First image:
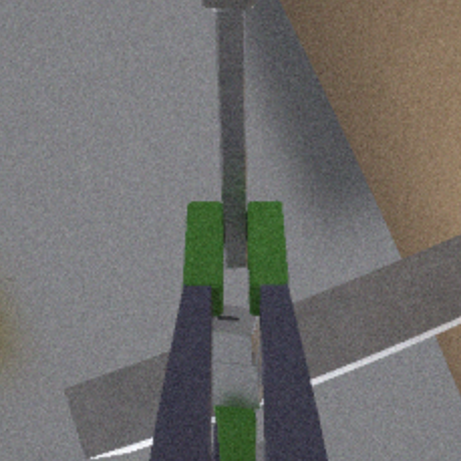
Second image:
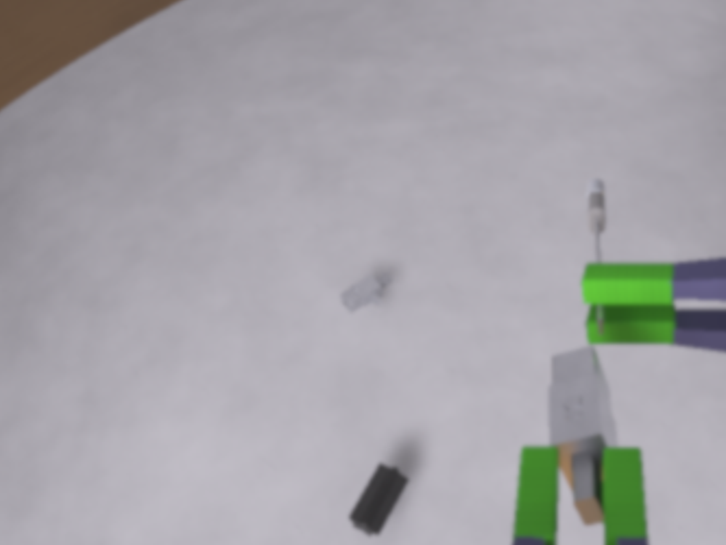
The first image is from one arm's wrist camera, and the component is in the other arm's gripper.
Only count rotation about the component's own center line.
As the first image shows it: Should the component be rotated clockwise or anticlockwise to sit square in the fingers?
Anticlockwise

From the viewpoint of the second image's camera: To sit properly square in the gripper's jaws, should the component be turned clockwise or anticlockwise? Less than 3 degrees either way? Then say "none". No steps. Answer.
Clockwise

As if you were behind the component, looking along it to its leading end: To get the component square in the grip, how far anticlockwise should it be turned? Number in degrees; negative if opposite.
-17

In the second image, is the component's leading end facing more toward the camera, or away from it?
Away
